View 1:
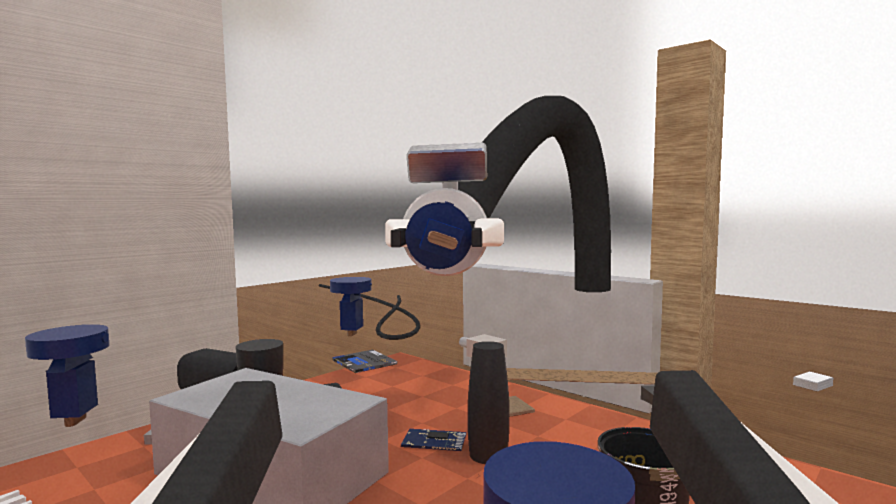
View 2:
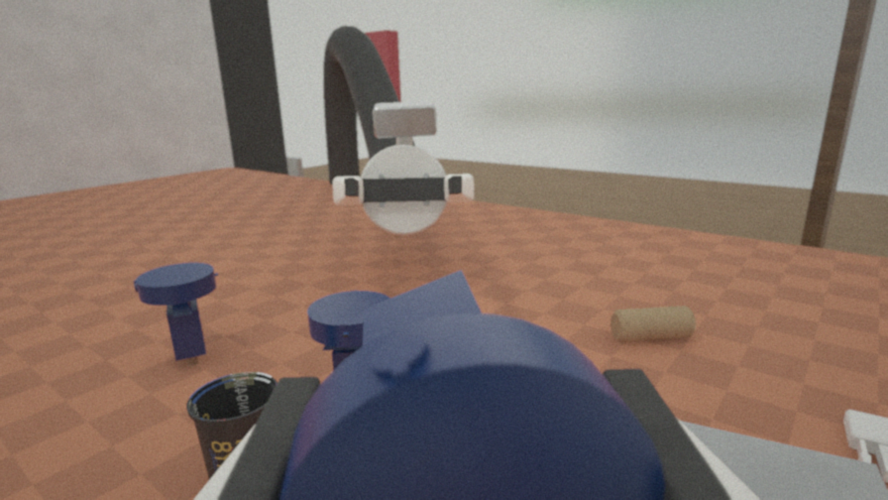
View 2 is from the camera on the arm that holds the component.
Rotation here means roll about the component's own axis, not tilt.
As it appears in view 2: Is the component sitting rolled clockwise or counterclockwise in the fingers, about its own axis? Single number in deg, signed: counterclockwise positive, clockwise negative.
19
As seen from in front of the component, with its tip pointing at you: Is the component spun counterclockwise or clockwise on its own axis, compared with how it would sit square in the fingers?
Clockwise
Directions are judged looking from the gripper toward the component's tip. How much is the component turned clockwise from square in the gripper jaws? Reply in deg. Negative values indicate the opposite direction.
-19
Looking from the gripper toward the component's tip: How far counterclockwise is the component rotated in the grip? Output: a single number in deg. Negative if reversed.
19
